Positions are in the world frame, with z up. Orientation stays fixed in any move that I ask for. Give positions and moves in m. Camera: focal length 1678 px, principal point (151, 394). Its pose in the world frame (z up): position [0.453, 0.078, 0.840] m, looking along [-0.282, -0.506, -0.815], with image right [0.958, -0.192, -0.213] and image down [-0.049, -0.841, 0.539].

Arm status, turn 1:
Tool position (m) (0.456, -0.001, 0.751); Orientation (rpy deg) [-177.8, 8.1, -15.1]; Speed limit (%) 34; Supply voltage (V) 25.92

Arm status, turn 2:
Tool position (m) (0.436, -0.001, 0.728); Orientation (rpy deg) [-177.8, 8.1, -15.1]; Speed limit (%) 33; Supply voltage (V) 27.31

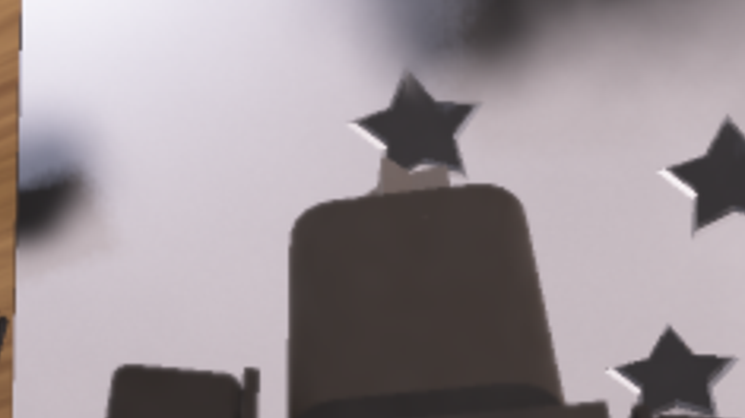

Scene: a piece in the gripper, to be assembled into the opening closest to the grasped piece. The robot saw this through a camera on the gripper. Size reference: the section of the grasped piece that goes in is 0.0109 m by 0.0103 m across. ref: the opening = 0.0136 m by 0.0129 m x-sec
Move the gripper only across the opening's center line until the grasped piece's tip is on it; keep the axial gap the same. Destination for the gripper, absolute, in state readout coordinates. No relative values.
(0.435, -0.003, 0.728)
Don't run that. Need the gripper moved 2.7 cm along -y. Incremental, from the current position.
(0.000, -0.027, 0.000)
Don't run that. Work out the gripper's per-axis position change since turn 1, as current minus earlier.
(-0.020, 0.000, -0.023)
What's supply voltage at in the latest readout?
27.31 V
